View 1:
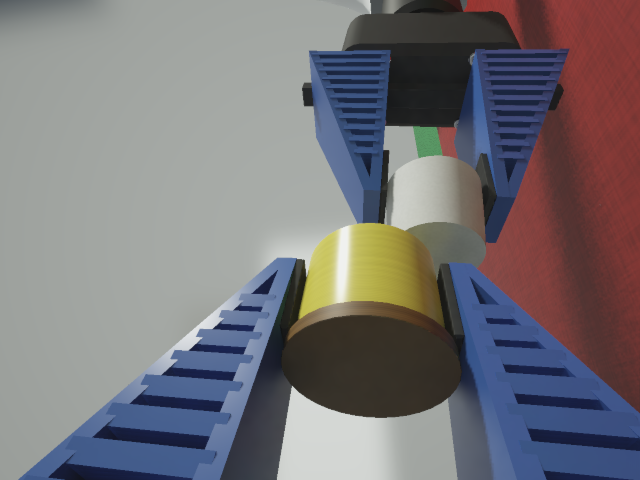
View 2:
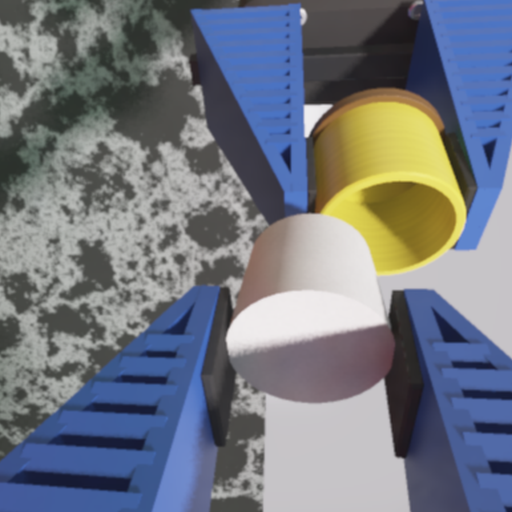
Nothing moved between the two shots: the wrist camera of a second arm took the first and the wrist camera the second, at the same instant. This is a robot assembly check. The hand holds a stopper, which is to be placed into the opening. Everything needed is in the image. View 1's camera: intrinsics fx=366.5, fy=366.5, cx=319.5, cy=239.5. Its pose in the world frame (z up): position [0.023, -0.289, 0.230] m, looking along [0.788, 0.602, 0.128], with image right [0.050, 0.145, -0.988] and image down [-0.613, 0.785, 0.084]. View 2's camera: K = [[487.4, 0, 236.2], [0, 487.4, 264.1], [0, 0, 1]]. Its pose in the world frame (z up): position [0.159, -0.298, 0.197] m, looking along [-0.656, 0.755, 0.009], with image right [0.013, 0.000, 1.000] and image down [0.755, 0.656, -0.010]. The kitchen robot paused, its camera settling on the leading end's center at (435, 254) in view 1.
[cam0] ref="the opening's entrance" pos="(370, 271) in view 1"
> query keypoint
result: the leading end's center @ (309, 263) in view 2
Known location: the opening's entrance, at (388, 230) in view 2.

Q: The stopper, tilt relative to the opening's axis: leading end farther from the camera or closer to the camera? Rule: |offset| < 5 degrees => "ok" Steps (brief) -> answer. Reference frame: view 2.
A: Leading end at (309, 263)
20 mm back along its center line: (308, 338)
If it were straight, that would be at (313, 351)
The difference has a component of 11.7 px closer to the camera
At about 3.23 px/mm, that's 11.7 / 3.23 = 3.6 mm
Its back end leans asin(3.6 / 20) = 10° that way, so its leading end points farther from the camera
So: Farther
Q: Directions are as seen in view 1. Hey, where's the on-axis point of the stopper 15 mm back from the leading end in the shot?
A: (433, 213)
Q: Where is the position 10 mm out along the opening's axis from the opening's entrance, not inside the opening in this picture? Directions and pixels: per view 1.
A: (371, 245)
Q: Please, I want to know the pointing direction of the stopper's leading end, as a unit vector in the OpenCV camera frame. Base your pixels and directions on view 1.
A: [-0.15, 0.75, -0.65]
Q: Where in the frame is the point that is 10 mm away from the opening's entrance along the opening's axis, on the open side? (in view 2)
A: (396, 267)
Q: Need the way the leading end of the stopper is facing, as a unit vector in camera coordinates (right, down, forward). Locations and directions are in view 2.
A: [0.12, -0.63, 0.77]
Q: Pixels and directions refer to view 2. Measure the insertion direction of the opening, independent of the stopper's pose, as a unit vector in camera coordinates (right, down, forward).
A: [0.06, -0.75, 0.65]
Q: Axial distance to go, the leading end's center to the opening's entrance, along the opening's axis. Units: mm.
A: 8.2 mm
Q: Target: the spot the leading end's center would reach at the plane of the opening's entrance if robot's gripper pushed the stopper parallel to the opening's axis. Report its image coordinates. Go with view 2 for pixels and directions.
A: (307, 234)
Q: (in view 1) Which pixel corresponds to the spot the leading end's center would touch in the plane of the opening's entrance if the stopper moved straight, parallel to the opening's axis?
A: (440, 276)
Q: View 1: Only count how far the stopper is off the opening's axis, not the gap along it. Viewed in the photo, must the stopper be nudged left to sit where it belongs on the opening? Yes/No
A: Yes
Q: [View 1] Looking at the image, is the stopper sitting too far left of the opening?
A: No
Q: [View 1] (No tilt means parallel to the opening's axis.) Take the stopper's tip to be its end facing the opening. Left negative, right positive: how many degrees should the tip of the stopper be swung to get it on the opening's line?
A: 4°
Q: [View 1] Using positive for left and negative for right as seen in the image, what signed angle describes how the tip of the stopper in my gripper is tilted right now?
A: 4°
